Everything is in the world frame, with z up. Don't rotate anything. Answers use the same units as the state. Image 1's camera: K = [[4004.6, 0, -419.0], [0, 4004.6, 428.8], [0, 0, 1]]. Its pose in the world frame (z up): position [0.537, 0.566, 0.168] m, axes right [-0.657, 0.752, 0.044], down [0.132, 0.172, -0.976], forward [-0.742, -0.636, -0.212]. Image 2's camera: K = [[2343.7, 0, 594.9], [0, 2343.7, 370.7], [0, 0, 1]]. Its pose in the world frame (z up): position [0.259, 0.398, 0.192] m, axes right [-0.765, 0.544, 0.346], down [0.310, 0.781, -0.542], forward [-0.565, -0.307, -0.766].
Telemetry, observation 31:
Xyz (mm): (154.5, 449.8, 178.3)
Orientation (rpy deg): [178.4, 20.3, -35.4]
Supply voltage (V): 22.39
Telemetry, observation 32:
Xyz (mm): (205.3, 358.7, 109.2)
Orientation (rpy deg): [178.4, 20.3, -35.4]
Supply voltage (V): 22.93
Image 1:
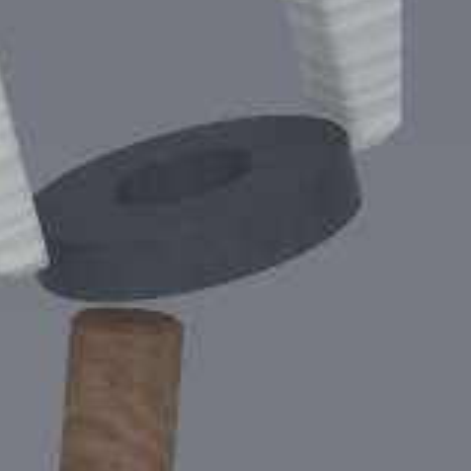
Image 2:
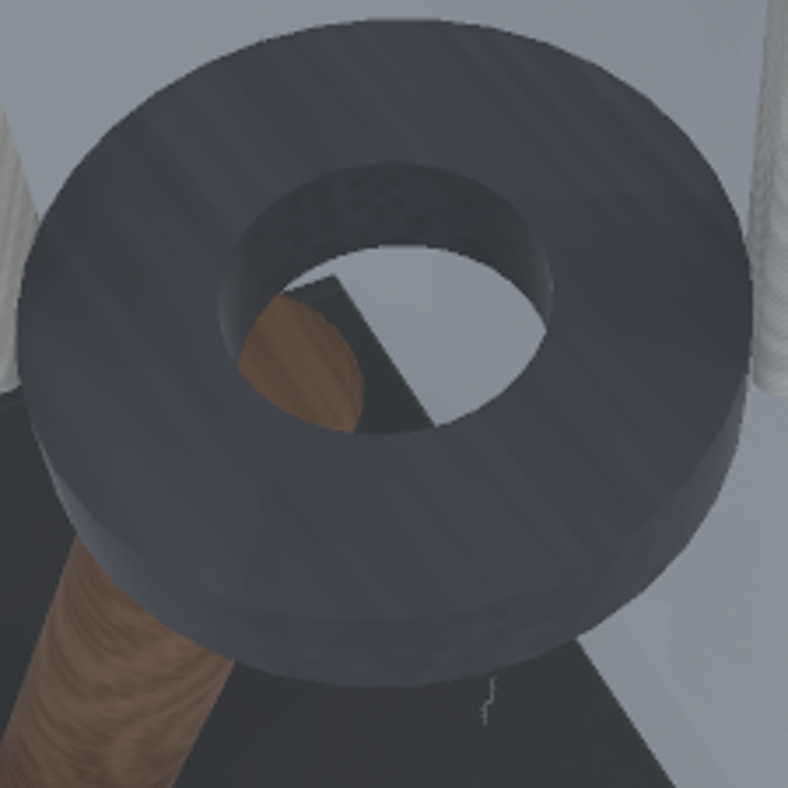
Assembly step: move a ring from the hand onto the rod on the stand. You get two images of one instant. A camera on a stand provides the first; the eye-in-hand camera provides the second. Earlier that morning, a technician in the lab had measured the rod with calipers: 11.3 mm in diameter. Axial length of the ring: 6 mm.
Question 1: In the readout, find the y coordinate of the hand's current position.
358.7
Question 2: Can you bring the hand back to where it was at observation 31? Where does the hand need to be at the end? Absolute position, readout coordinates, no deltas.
(154.5, 449.8, 178.3)
